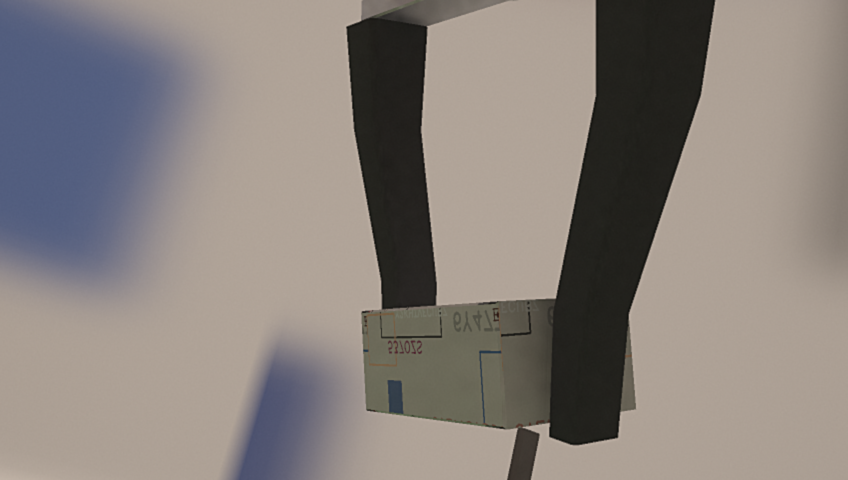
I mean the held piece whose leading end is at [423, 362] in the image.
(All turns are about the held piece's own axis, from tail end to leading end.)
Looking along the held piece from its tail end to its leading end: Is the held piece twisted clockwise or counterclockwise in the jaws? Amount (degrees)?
8° clockwise
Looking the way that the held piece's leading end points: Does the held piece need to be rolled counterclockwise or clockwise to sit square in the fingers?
Counterclockwise
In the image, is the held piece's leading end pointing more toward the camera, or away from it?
Toward
